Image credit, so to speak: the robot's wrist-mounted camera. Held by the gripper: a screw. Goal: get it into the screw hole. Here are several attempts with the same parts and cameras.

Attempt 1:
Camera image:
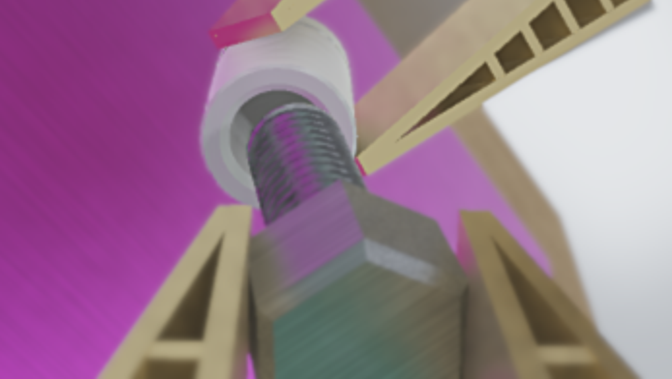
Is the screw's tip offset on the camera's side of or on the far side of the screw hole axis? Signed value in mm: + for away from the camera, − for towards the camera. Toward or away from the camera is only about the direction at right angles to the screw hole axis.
-3.3
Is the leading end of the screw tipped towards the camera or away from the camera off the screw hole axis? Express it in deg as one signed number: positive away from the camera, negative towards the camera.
-5
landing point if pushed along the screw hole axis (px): (296, 112)

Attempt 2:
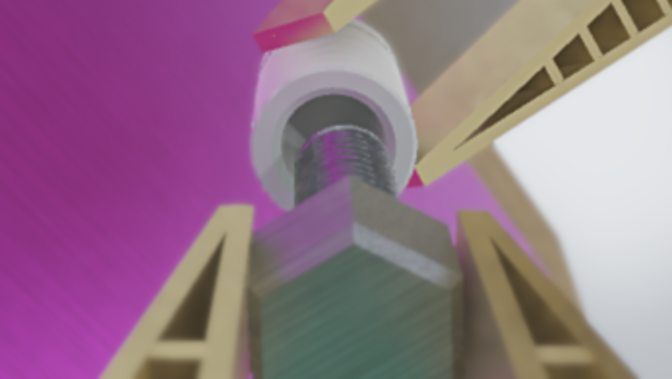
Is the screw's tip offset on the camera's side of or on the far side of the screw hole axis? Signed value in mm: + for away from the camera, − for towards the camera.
+1.6
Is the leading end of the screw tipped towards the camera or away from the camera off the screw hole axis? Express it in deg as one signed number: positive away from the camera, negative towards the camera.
-1
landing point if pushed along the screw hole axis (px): (343, 162)

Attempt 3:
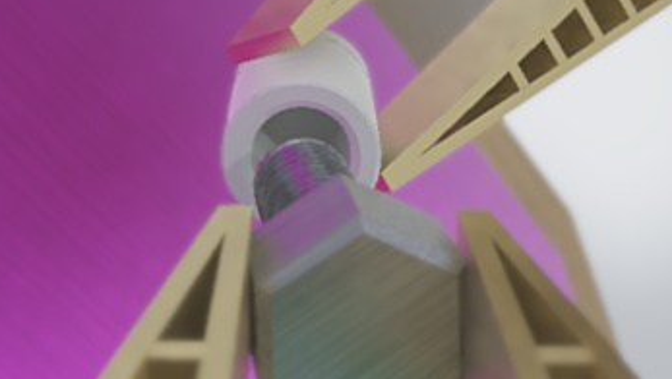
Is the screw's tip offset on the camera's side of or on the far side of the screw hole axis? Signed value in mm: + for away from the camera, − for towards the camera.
0.0
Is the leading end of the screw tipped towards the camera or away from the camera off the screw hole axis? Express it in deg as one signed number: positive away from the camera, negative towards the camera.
+4
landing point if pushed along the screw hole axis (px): (301, 158)

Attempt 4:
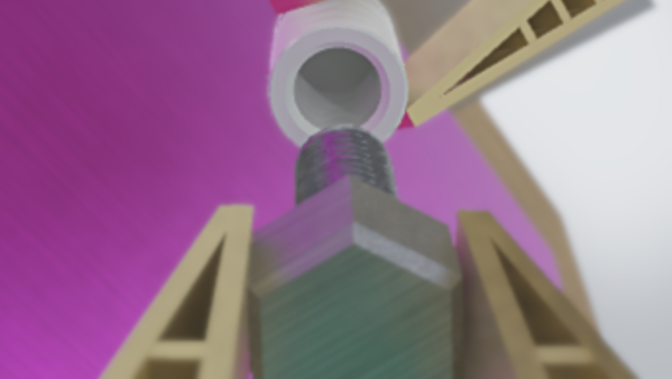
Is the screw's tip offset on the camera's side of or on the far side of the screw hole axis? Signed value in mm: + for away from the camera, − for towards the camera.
0.0
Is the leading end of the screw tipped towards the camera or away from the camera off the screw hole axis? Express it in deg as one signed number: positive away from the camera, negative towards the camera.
0
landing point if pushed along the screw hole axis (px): (337, 92)
